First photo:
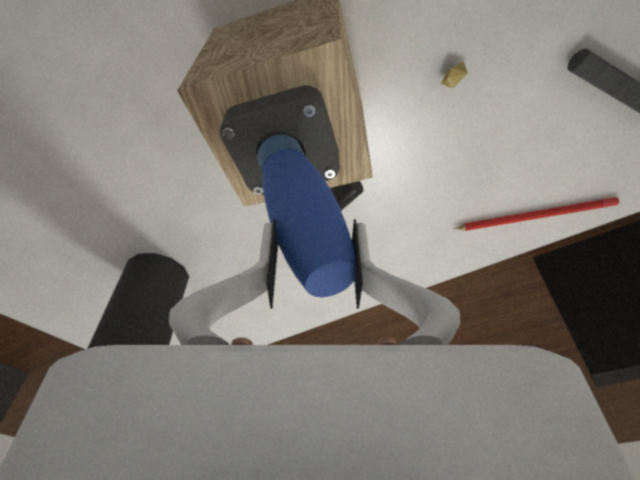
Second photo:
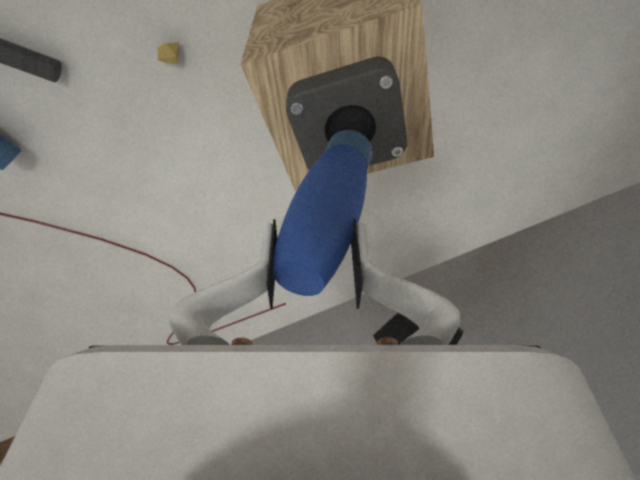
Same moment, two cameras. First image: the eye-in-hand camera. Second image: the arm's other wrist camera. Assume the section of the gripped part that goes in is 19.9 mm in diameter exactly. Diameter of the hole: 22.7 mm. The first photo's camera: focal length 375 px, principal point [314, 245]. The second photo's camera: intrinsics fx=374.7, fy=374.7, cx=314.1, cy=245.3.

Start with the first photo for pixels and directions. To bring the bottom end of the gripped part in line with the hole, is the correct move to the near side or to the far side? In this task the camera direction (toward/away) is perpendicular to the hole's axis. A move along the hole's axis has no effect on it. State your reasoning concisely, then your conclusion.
The first photo: tip at [279, 154], hole at [280, 153]
The second photo: tip at [350, 149], hole at [350, 129]
Let g be the gap along the axis, d the offset away from the first photo's camera, and s the offset to the right in the first photo
s ≈ -0.8 mm
In the first photo it looks 0.4 mm out along the axis: 0.56 g + 0.83 d = 0.4
In the second photo it looks 8.2 mm out along the axis: 0.51 g - 0.79 d - 0.33 s = 8.2
Solving: g = 8.0 mm, d = -4.9 mm
=> far side

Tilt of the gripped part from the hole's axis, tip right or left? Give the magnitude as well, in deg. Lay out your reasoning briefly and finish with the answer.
Tip at [279, 154]
50 mm back along its center line: [309, 228]
If it were straight, that would be at [267, 233]
The difference has a component of 40.9 px right
At about 2.79 px/mm, that's 40.9 / 2.79 = 14.7 mm
Its tail end leans asin(14.7 / 50) = 17° that way, so its tip points left
=> left, 17 degrees

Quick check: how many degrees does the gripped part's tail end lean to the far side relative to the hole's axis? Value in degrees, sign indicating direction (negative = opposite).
-4
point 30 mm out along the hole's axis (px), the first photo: [275, 194]
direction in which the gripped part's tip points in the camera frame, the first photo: [-0.28, -0.70, 0.66]
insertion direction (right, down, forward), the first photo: [0.02, -0.73, 0.68]
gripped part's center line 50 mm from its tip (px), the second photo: [319, 225]
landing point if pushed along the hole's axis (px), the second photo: [349, 139]
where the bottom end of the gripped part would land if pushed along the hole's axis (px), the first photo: [280, 144]

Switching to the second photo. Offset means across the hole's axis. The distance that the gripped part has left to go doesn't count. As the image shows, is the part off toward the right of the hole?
No

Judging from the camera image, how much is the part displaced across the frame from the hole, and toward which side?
1.1 mm toward the left
